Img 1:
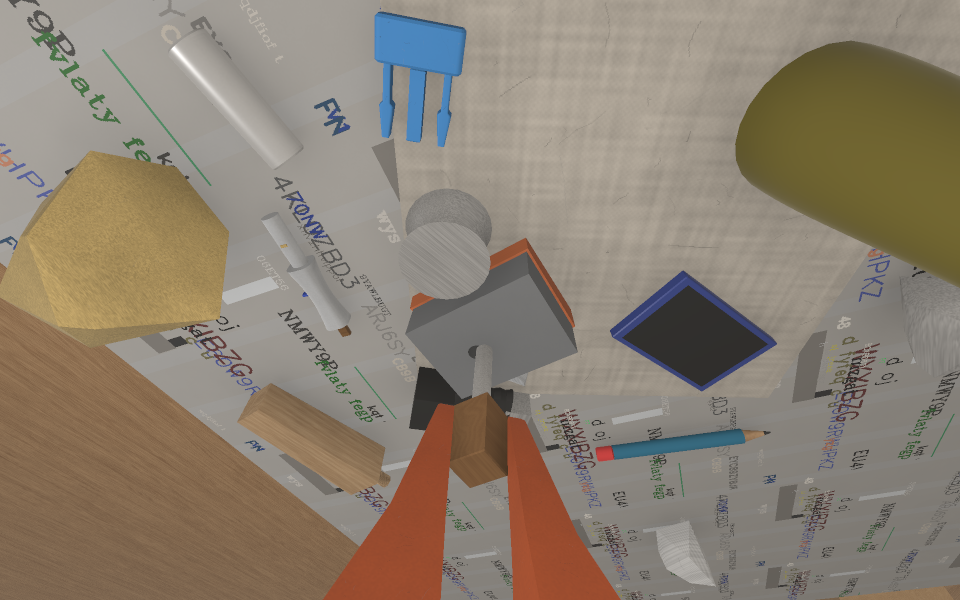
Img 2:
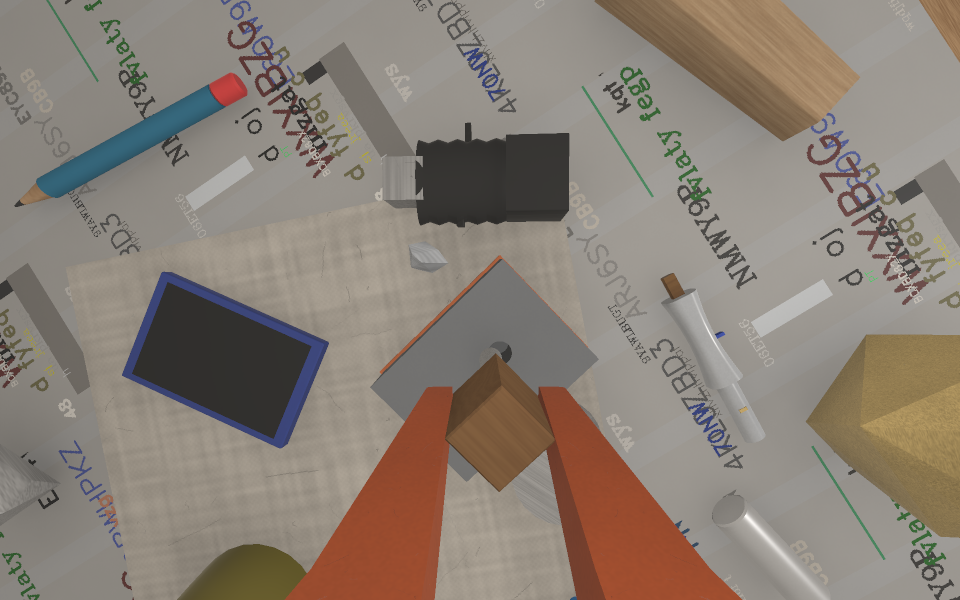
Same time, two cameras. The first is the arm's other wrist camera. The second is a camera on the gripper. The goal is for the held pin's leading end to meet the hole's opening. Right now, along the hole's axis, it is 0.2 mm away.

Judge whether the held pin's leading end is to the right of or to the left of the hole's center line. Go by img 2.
left
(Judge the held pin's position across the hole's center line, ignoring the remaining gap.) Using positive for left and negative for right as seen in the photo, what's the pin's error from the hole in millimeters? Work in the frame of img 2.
+3.5 mm
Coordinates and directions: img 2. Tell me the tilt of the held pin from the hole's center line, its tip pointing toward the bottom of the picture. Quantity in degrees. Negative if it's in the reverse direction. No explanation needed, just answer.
-1.2
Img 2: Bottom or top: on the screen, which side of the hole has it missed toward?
bottom
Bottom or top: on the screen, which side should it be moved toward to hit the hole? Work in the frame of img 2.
top
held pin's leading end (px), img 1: x=484, y=351
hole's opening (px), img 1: x=477, y=352
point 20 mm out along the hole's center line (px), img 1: x=474, y=379
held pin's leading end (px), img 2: x=490, y=358
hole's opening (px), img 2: x=499, y=353
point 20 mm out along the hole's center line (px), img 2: x=502, y=366
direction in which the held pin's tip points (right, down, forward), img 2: [0.00, -0.11, 0.99]
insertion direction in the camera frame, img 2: [0.00, -0.09, 1.00]
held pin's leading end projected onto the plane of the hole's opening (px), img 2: x=490, y=358
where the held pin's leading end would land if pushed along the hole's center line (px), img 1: x=484, y=350
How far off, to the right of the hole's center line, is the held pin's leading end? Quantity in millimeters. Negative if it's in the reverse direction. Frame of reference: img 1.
3.8
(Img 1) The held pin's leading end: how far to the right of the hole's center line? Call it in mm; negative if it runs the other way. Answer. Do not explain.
3.8
